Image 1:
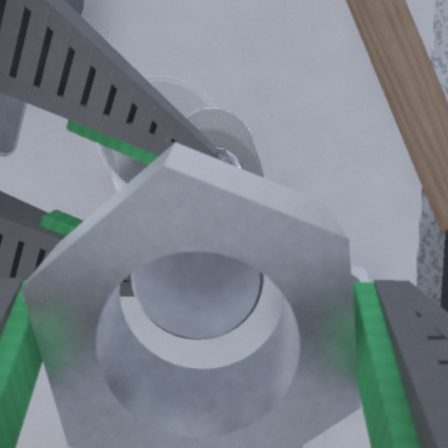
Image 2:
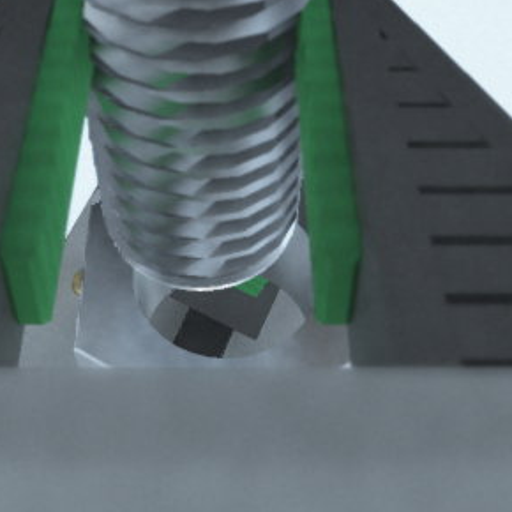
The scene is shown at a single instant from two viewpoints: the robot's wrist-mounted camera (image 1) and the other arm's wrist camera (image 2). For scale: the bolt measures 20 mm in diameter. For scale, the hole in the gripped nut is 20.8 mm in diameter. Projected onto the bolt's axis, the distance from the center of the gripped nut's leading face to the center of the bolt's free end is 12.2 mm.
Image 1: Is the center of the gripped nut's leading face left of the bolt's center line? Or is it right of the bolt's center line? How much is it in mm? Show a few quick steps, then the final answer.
Leading end at x=202, y=294, bolt at x=197, y=280
Gap along the axis ≈ 12.2 mm
Pushed straight on, it lands at x=204, y=265
Its miss has a component of 6.1 px right
Scale that way ≈ 6.99 px/mm
Offset = 6.1 / 6.99 = 0.9 mm
Answer: Right, 0.9 mm
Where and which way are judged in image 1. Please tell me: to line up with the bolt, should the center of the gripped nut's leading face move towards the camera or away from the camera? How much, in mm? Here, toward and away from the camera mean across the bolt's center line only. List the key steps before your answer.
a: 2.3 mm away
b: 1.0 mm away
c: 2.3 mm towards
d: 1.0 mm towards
Image 1: leading end at x=202, y=294, bolt at x=197, y=280
Image 2: leading end at x=226, y=271, bolt at x=202, y=210
Let g be the gap along the axis, d the offset away from image 1's camera, and s the offset to the right in image 1
s ≈ 0.9 mm
In image 1 it looks 1.7 mm out along the axis: 0.32 g + 0.95 d - 0.01 s = 1.7
In image 2 it looks 6.9 mm out along the axis: 0.57 g - 0.25 d - 0.78 s = 6.9
Solving: g = 12.3 mm, d = -2.3 mm
Answer: a
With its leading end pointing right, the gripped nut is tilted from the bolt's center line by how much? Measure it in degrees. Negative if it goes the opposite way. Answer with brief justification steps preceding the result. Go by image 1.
Leading end at x=202, y=294
10 mm back along its center line: x=199, y=324
If it were straight, that would be at x=199, y=324
The difference has a component of 0.6 px right
At about 8.95 px/mm, that's 0.6 / 8.95 = 0.1 mm
Its rear end leans asin(0.1 / 10) = 1° that way, so its leading end points left
Answer: -1
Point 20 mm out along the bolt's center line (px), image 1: x=190, y=335
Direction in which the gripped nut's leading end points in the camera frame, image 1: [0.00, -0.43, 0.90]
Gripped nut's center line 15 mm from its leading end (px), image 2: x=227, y=335
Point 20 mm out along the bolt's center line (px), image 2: x=205, y=308
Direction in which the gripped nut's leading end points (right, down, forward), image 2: [0.00, -0.66, -0.76]
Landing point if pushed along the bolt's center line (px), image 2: x=226, y=208
